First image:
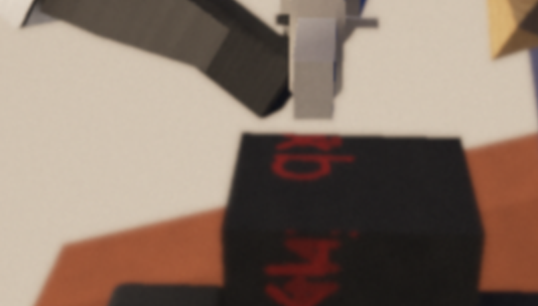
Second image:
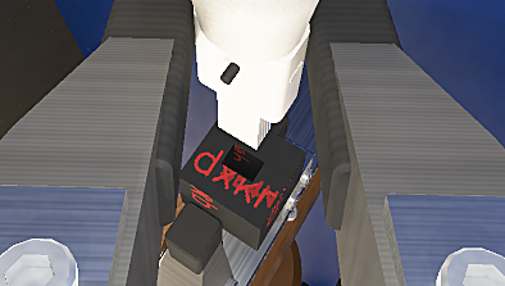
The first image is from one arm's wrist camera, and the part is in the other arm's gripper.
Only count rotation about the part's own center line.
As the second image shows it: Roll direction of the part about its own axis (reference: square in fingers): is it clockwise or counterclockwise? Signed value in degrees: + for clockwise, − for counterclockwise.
31

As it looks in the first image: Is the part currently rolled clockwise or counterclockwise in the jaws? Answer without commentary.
Counterclockwise

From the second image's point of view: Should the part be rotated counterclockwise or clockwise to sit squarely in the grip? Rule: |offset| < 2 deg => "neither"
Counterclockwise
